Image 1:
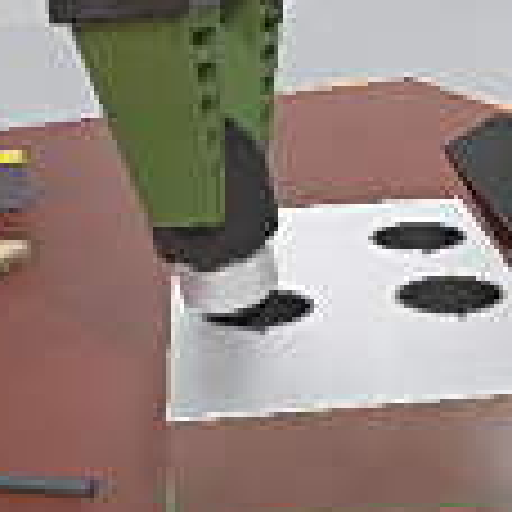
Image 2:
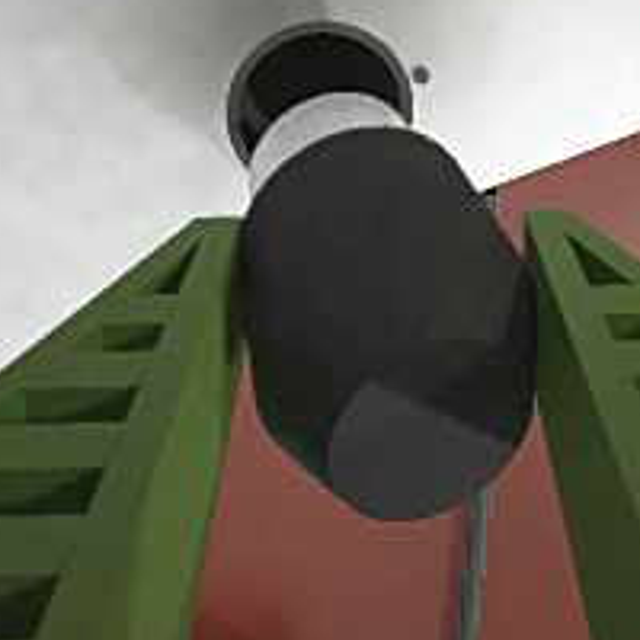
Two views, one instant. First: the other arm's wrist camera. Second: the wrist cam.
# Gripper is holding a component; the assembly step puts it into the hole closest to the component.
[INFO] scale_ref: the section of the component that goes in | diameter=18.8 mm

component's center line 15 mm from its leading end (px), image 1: (216, 229)
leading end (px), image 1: (234, 299)

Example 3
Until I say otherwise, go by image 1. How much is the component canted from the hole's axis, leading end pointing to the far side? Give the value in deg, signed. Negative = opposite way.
7.8

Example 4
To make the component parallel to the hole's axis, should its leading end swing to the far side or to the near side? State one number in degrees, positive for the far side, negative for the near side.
-7.8
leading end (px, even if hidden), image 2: (328, 156)
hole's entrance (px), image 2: (321, 111)
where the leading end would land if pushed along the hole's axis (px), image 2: (327, 148)

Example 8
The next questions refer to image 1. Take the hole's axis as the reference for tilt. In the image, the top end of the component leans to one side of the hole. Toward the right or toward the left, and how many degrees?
Toward the left, 9.3°

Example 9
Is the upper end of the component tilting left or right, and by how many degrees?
Left, 9.3 degrees

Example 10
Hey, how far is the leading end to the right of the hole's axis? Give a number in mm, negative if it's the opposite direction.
-4.6
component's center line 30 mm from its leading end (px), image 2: (413, 375)
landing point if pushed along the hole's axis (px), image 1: (234, 308)
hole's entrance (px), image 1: (259, 308)

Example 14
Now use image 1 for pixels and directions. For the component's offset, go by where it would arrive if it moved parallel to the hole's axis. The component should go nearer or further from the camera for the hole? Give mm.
Nearer, 0.6 mm.
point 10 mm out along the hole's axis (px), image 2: (323, 151)

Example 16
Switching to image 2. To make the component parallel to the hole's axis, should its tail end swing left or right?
left

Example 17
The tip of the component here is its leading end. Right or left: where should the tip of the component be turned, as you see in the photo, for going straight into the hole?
right
